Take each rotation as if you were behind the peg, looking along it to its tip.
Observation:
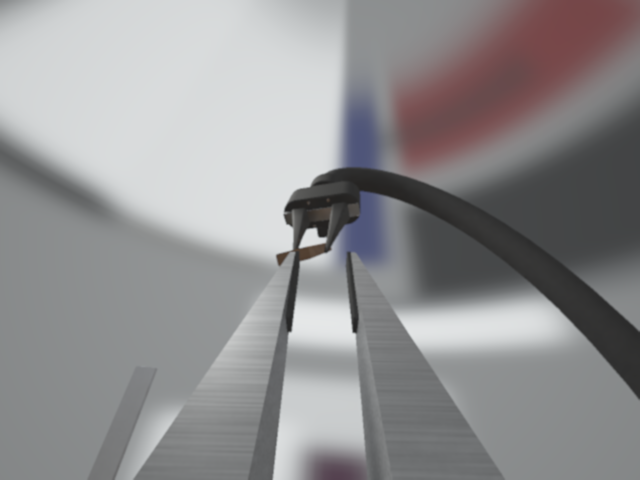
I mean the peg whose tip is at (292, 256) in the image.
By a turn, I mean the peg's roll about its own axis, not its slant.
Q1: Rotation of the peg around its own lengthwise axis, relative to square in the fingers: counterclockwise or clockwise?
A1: clockwise
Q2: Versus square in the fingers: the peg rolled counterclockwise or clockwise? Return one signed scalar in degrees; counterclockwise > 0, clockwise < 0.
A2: -7.7
